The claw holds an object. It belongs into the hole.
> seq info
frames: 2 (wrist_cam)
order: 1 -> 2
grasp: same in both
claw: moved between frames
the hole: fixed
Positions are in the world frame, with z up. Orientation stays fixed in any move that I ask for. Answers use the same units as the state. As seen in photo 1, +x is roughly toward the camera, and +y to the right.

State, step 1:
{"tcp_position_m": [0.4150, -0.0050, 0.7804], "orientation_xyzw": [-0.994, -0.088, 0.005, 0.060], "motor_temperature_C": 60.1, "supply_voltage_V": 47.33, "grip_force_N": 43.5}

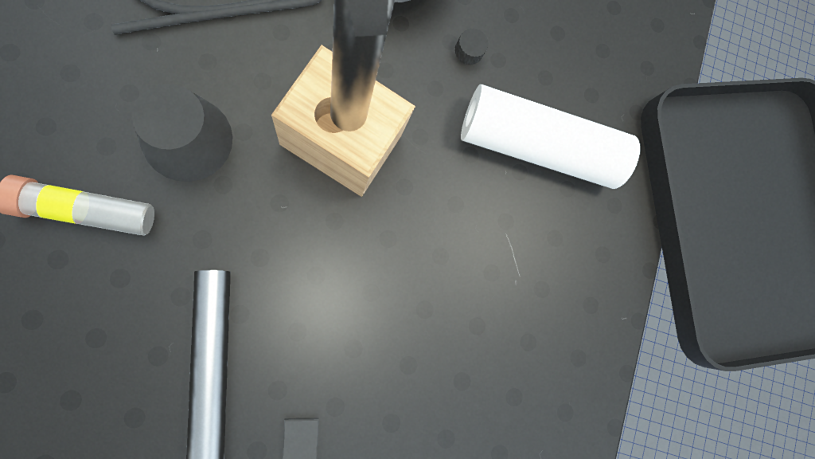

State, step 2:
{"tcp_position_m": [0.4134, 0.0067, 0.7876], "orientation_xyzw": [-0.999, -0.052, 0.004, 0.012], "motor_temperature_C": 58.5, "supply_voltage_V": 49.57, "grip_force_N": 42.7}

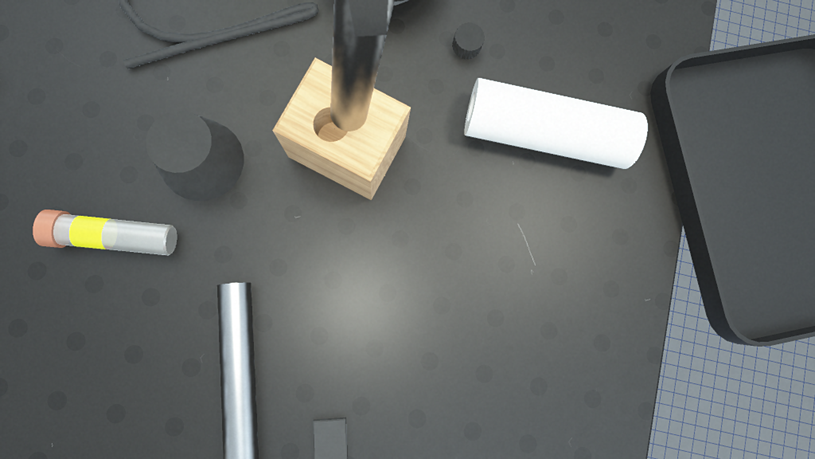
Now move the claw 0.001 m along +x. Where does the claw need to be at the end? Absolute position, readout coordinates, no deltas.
[0.4144, 0.0067, 0.7876]

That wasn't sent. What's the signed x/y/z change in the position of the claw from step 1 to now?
[-0.0016, 0.0117, 0.0072]
